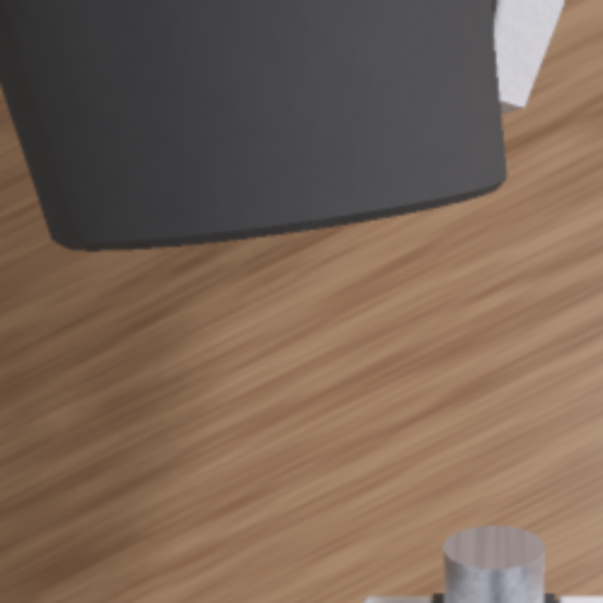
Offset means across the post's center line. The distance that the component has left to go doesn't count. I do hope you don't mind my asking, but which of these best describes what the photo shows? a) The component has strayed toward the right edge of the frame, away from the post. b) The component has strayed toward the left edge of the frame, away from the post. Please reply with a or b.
b
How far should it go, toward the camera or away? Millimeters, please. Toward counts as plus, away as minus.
+25.0 mm
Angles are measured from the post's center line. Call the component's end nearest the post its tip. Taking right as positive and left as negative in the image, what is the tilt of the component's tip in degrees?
6°
